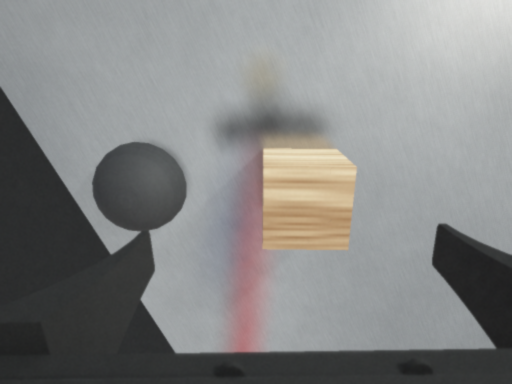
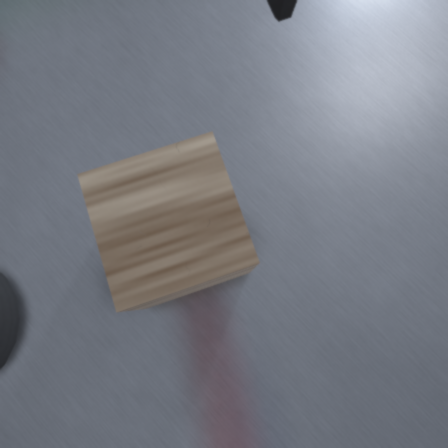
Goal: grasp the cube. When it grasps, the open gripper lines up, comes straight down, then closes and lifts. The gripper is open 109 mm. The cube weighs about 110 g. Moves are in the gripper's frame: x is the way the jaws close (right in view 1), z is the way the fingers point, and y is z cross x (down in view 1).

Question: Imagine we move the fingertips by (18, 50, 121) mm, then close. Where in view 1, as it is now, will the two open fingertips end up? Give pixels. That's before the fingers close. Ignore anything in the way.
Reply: (231, 232) and (371, 228)

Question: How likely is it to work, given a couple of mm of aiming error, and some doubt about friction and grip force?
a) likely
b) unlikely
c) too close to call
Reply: a
